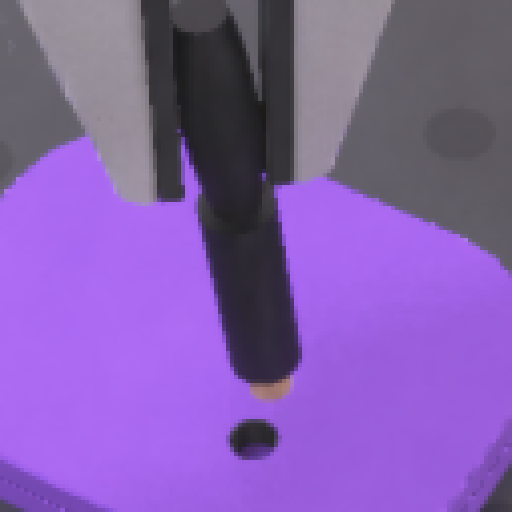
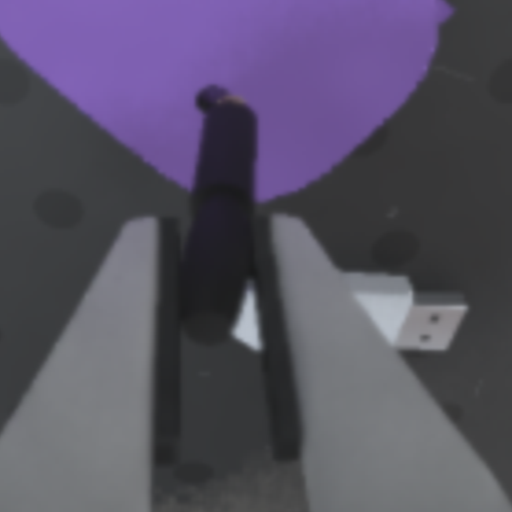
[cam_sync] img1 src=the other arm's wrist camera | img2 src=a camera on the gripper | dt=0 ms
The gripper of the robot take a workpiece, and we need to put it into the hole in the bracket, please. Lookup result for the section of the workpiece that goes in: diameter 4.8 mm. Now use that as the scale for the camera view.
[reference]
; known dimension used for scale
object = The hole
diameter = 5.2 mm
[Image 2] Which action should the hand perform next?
Swing the workpiece's tail end 3 deg right, pivoting on its leading end. Shift the workpiece 3 mm left and 2 mm to the far side. Then slide it straight in.
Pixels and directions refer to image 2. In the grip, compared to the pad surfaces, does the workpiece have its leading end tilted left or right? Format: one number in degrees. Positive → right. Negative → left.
+6
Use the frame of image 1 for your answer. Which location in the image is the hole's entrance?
[253, 439]
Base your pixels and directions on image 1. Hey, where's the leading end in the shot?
[271, 385]
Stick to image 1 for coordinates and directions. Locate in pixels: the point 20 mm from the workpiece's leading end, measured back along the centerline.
[246, 256]
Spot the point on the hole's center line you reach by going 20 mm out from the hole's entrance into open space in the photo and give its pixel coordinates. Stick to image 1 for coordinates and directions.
[238, 317]
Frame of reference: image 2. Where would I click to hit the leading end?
[231, 108]
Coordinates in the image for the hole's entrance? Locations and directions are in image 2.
[213, 100]
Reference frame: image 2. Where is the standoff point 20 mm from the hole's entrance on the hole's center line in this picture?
[212, 165]
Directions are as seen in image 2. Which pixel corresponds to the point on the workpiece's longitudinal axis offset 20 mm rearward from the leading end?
[225, 177]
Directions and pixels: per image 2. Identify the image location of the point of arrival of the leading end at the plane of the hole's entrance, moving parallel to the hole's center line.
[231, 90]
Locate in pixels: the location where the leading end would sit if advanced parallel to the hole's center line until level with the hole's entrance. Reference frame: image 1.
[274, 420]
